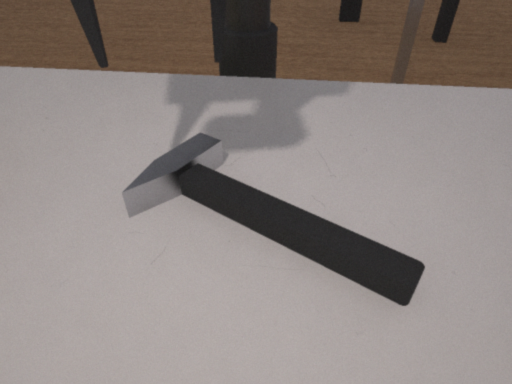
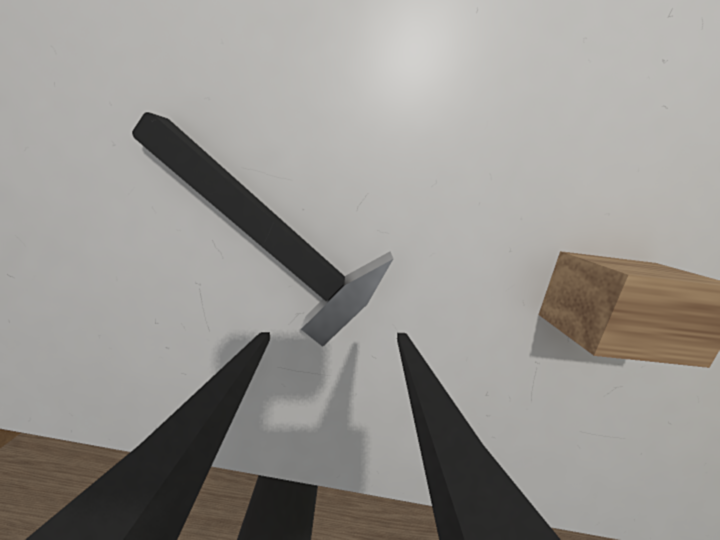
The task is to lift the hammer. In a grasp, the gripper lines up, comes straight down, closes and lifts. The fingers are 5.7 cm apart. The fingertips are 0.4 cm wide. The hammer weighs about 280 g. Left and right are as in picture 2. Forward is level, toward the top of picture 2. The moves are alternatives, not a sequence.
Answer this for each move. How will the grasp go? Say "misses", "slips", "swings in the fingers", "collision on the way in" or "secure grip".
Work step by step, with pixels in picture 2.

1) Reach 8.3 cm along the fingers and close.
Open fingertips: (303, 276) and (381, 276)
Their height above the table: 1.2 cm
Way in: a finger hits the hammer at (297, 275).
Answer: collision on the way in

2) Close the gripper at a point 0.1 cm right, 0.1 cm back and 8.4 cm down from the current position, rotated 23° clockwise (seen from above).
Open fingertips: (307, 261) and (378, 290)
Their height above the table: 1.1 cm
Way in: a finger hits the hammer at (305, 265).
Answer: collision on the way in
